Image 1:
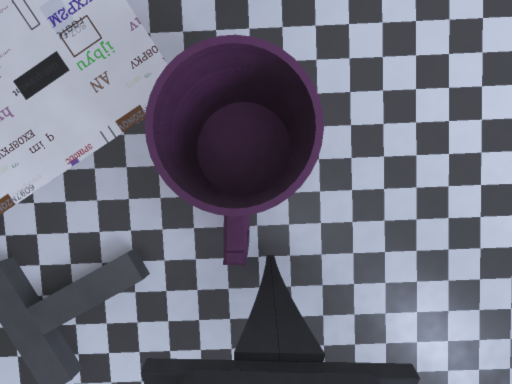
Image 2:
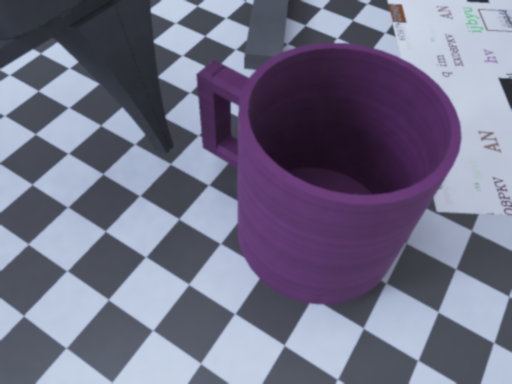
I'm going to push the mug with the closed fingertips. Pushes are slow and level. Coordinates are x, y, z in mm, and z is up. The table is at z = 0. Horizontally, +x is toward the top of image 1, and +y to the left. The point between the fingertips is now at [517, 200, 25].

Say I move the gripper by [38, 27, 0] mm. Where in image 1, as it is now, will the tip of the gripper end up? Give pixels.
[230, 204]

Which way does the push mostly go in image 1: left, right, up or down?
up

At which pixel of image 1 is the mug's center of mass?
[241, 153]

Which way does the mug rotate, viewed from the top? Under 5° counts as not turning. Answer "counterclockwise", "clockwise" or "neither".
clockwise

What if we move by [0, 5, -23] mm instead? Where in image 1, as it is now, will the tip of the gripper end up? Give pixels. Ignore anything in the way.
[262, 248]

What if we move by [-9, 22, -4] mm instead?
[238, 268]

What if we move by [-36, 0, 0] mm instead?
[269, 308]

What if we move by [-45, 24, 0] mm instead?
[236, 321]

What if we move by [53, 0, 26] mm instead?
[272, 184]

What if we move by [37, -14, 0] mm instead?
[289, 206]
